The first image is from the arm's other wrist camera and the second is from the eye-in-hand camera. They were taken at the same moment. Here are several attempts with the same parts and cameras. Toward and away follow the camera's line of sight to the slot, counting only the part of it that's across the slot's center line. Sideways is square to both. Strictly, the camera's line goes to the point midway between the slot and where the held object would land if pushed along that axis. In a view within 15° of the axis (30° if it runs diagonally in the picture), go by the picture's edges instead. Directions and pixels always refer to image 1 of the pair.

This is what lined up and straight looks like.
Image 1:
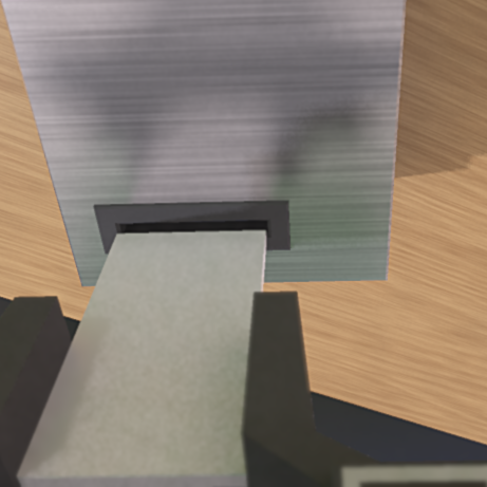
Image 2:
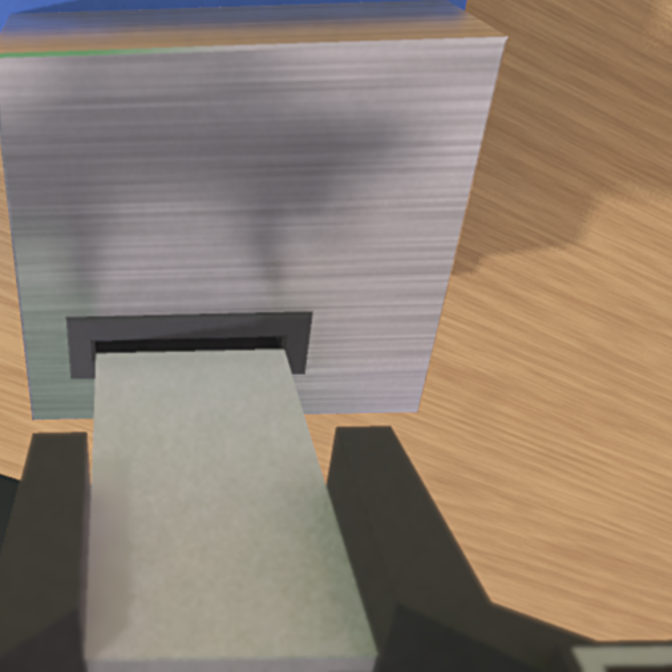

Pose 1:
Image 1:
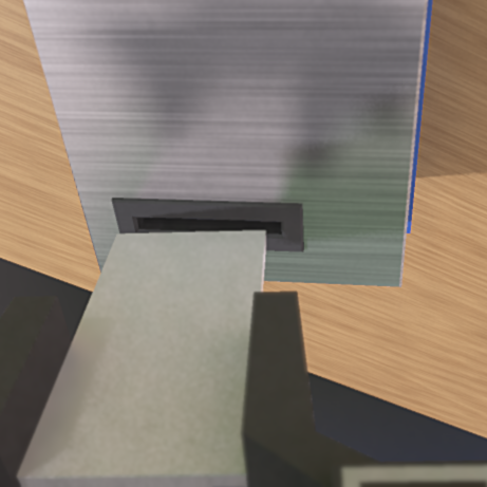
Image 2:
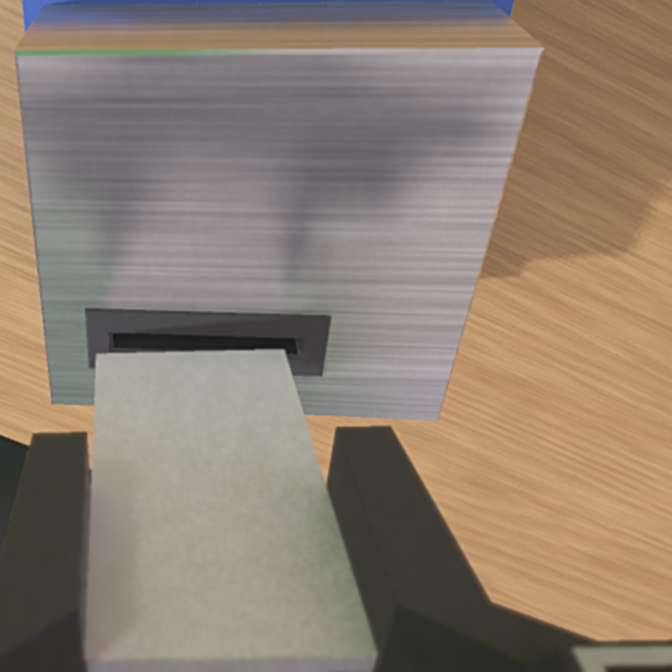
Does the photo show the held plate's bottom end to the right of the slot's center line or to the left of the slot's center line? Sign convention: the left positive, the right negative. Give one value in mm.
2

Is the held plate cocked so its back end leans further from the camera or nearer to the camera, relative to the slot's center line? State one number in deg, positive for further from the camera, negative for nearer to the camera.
-4

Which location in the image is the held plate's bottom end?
(192, 237)

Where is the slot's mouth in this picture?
(208, 227)

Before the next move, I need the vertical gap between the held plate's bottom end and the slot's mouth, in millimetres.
4

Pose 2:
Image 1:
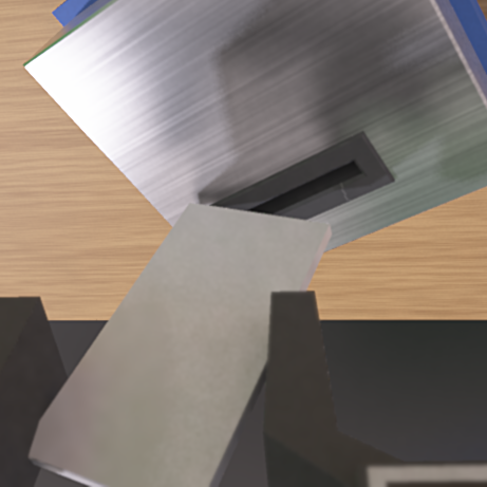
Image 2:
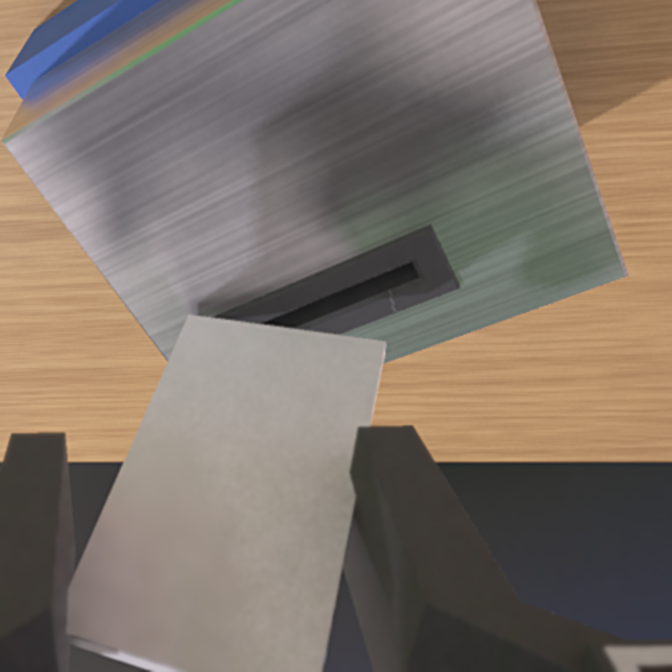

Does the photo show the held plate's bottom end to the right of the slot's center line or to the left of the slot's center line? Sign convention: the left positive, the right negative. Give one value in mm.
5

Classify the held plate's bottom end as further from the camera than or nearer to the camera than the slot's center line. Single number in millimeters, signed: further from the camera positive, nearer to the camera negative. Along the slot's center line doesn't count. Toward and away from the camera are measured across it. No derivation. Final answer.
2

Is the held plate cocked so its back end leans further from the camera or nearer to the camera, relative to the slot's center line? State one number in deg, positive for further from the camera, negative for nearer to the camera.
12

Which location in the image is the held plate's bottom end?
(258, 217)

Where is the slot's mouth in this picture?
(290, 200)

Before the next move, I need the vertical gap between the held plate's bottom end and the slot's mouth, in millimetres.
4
